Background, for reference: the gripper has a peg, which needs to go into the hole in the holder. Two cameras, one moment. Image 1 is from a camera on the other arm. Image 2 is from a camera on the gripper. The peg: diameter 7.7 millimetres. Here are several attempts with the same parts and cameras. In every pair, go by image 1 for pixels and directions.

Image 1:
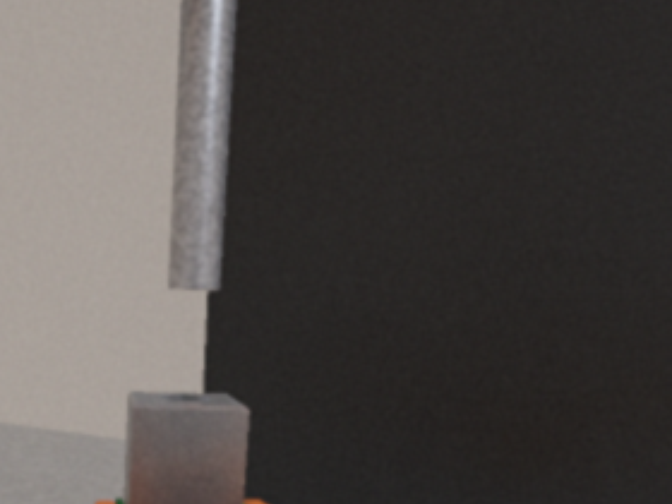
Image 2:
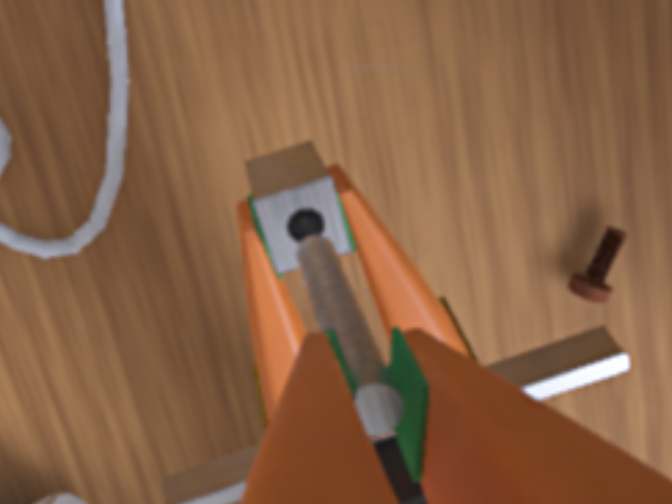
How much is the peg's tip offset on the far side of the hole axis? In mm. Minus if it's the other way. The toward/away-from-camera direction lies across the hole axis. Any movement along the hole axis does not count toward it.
0.0
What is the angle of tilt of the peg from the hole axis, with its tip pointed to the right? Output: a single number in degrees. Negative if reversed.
0

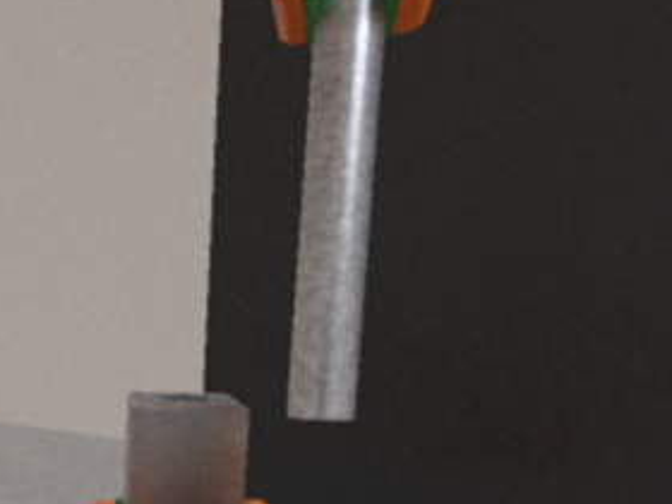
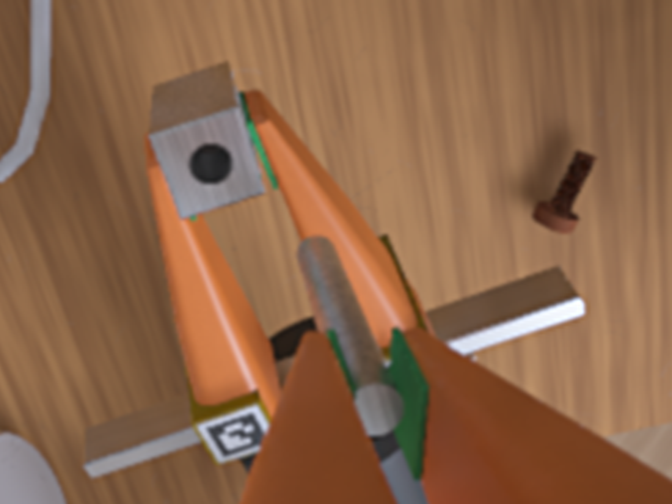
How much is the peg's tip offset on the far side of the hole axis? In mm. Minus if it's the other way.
-20.4

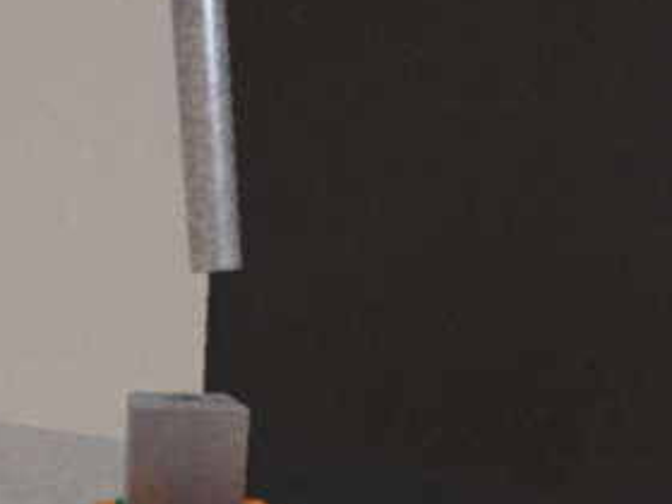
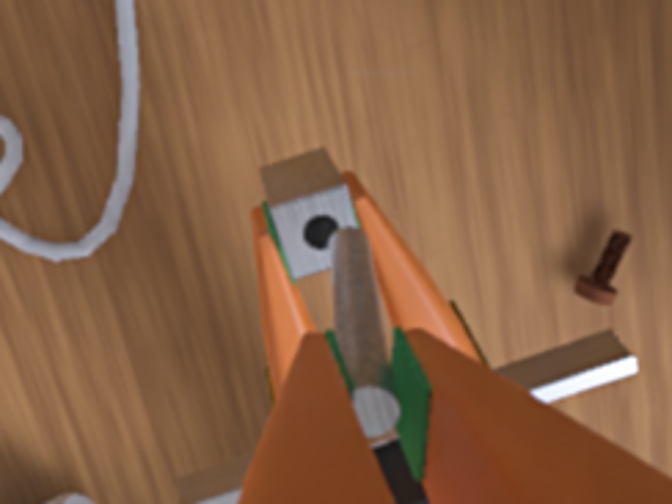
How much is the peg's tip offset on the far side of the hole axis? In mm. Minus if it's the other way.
3.7
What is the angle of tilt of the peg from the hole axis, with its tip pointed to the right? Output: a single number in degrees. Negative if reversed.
7

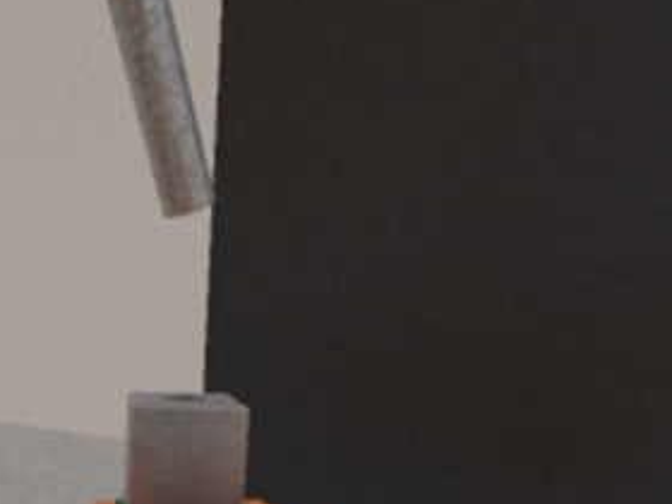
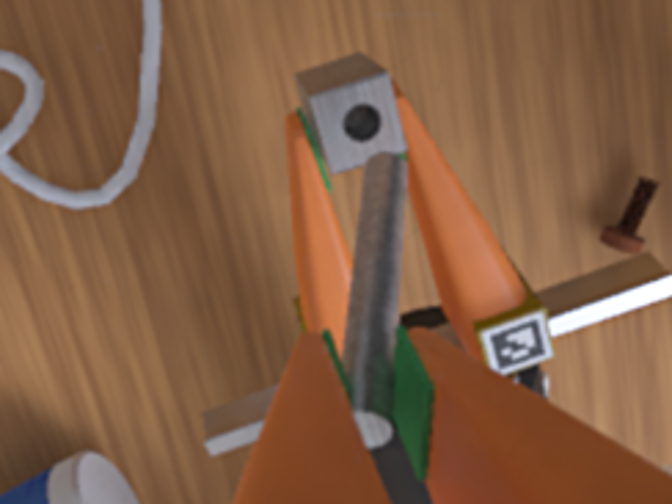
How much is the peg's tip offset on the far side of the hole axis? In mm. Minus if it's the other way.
-2.4
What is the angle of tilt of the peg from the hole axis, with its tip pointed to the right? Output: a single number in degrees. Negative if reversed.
16
